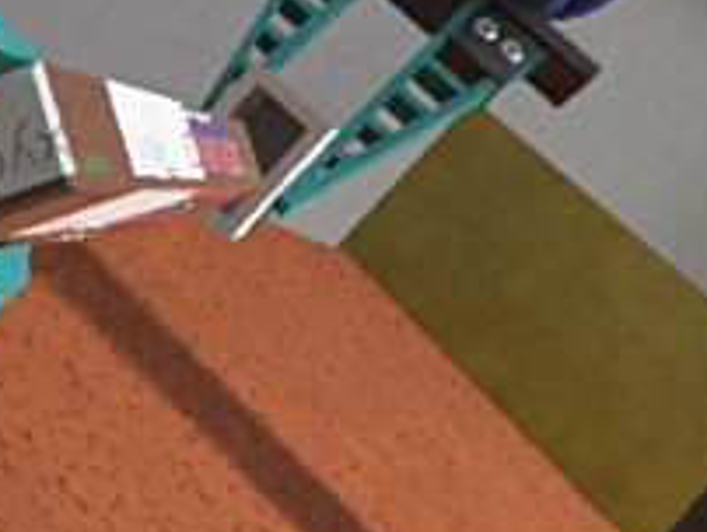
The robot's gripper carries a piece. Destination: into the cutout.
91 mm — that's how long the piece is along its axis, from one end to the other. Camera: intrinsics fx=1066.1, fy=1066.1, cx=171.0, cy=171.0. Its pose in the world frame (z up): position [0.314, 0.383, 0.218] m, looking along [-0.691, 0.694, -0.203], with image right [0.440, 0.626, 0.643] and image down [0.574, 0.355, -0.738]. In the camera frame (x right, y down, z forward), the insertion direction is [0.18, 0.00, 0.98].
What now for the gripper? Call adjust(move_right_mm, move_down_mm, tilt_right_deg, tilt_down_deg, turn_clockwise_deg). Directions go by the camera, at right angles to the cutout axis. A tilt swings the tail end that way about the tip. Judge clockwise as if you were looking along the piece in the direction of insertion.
adjust(4.8, -5.1, 5, 1, -29)
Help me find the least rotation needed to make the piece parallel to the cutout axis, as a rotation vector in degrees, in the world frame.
[-2, -1, 4]
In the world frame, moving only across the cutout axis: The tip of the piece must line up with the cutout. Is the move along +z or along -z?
+z
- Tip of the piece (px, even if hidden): (195,177)
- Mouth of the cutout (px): (242,150)
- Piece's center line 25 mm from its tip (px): (154,175)
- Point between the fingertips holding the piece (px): (1,166)
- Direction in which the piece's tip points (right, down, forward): [0.26, 0.02, 0.96]
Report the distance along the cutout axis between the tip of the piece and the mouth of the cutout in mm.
Unclear from nearly end-on: about 26 to 49 mm. A look from the side would help.
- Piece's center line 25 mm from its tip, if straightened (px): (167,178)
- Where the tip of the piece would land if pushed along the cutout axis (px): (218,176)
